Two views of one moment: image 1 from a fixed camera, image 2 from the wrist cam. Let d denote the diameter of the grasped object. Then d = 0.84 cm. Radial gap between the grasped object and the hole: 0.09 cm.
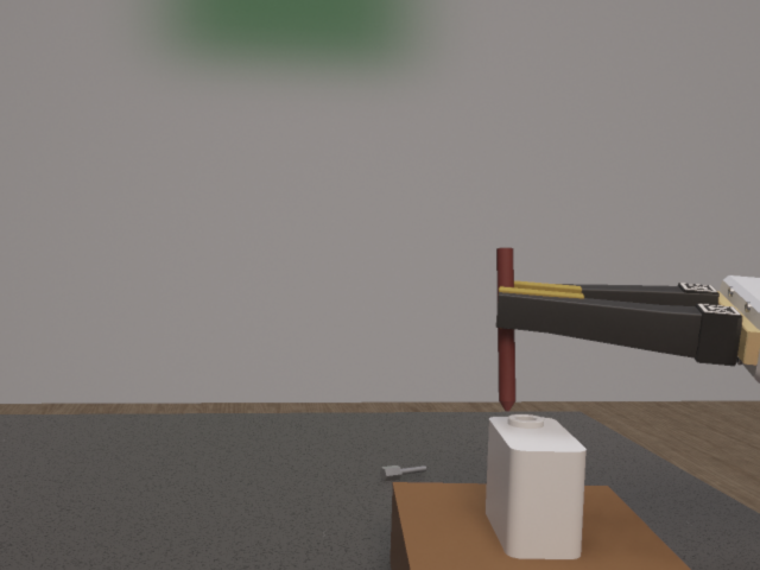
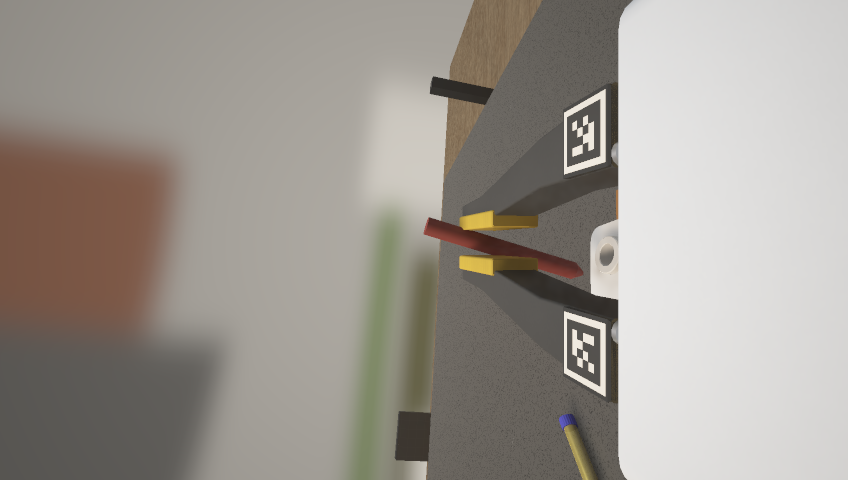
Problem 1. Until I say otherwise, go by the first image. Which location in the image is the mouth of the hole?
x=526, y=418

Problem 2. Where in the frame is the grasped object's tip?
x=507, y=411

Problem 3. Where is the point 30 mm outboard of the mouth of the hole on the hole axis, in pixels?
x=528, y=357

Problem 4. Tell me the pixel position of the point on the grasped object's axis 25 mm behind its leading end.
x=506, y=359

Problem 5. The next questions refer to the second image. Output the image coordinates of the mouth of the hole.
x=606, y=254

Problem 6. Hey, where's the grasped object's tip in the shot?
x=582, y=273

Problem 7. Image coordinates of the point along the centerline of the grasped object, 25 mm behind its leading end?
x=534, y=258

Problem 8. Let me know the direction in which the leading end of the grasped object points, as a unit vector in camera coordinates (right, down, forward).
[0.95, 0.29, 0.11]

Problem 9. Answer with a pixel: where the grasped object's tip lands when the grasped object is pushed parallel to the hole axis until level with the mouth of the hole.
x=591, y=274

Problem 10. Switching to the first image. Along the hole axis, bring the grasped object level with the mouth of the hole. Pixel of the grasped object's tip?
x=507, y=421

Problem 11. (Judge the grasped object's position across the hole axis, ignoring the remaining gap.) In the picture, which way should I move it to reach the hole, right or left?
right

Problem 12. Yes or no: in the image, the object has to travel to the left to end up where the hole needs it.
No

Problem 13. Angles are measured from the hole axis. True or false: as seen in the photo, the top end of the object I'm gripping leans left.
True

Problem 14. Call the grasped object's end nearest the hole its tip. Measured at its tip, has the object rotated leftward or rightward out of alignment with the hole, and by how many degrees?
Rightward, 3°

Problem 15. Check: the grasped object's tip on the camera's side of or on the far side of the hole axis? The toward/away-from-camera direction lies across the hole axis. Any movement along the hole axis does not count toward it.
camera's side

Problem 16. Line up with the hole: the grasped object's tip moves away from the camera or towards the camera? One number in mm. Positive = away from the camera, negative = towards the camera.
10.2

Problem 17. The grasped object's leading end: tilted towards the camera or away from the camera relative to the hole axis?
towards

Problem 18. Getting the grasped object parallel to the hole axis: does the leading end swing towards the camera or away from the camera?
away

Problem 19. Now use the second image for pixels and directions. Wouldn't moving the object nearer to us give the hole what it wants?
Yes

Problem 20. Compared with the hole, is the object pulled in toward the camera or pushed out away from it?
Pushed out
